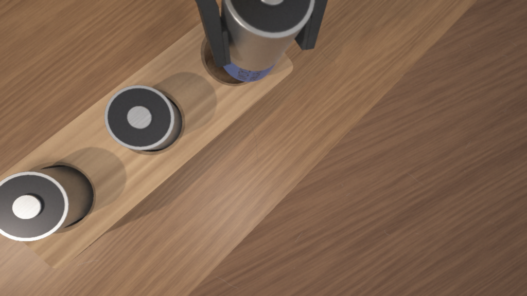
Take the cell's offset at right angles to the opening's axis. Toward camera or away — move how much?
1.0 mm away from the camera.

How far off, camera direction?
1.0 mm too close to the camera.

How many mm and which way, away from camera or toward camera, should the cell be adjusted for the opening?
1.0 mm away from the camera.

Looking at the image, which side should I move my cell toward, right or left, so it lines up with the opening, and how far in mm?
Left, 8.0 mm
